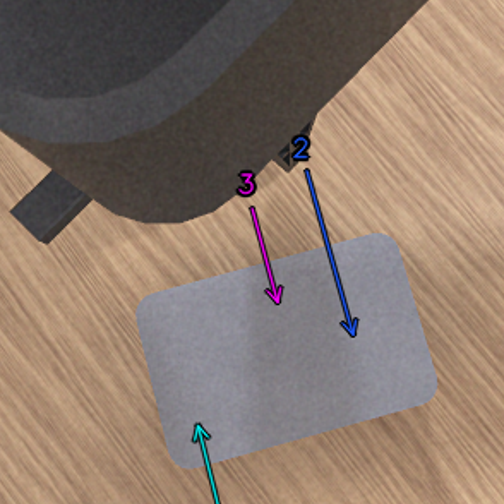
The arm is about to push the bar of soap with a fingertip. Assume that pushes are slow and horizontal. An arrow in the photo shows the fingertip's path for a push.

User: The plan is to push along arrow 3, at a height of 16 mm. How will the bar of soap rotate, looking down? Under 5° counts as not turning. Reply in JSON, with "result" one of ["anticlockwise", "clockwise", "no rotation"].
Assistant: {"result": "no rotation"}
